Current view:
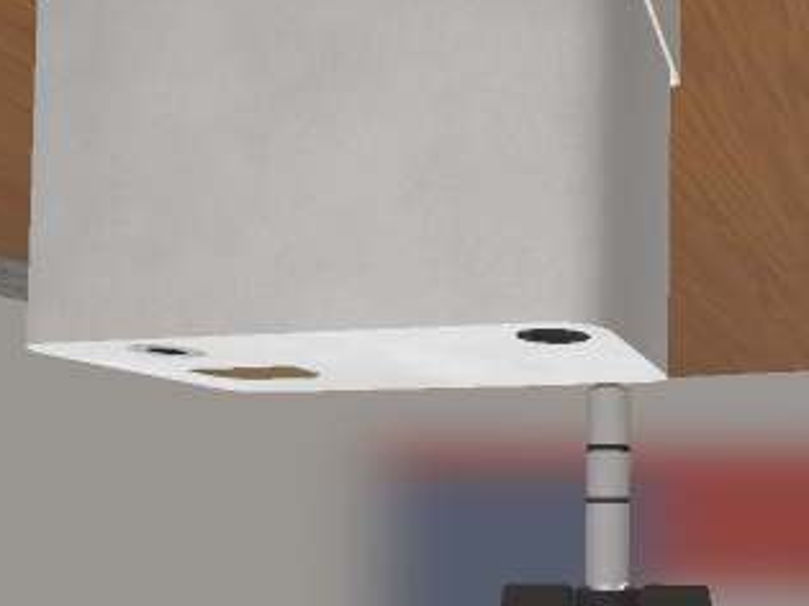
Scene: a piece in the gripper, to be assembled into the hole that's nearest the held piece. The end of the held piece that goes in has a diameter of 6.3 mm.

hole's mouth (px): (553, 336)
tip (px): (609, 384)
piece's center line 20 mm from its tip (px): (607, 520)
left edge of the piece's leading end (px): (594, 384)
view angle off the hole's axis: 79°
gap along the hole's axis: 7 mm
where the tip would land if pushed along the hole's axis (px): (609, 336)
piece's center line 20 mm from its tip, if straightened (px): (607, 520)
